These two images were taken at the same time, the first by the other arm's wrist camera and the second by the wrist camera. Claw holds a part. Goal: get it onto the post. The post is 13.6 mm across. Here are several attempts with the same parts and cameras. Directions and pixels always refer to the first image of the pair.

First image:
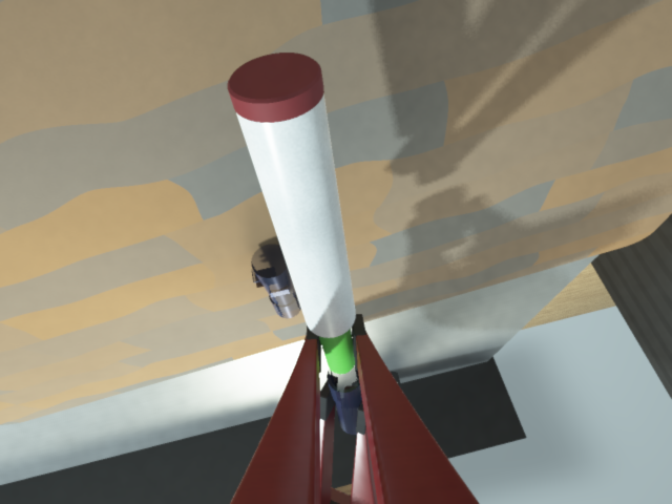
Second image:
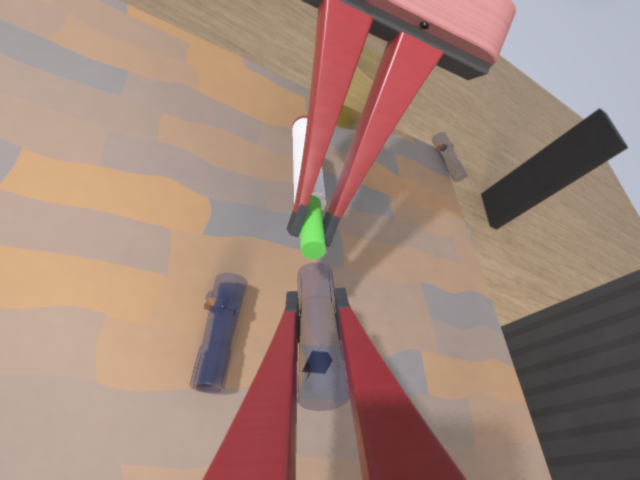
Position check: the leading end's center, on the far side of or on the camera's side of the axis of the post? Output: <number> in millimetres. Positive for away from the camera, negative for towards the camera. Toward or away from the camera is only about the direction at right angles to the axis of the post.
0.0
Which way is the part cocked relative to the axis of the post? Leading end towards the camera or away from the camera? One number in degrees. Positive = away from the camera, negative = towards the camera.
0
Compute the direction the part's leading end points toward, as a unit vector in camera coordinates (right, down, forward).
[-0.11, -0.63, -0.77]
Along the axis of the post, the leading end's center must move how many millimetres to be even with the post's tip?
17.4 mm

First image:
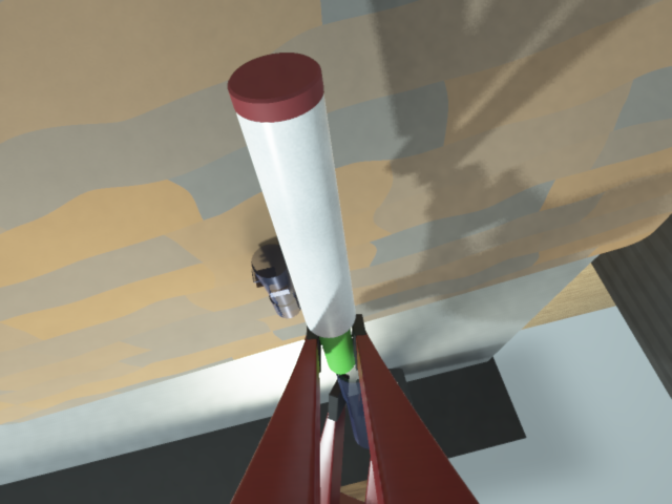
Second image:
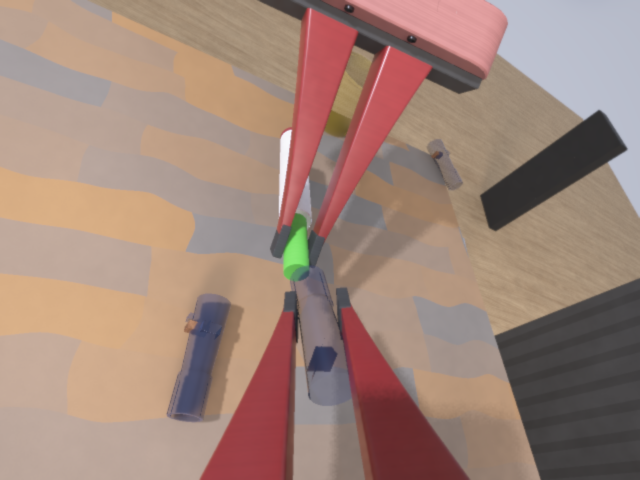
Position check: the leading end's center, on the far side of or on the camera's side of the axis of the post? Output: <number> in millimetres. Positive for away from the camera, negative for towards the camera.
-2.2
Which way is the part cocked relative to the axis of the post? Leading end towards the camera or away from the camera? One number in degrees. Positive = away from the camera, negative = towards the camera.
+11
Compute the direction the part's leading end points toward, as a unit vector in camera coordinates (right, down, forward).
[-0.18, -0.75, -0.64]
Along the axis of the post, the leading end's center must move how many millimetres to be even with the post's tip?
4.0 mm
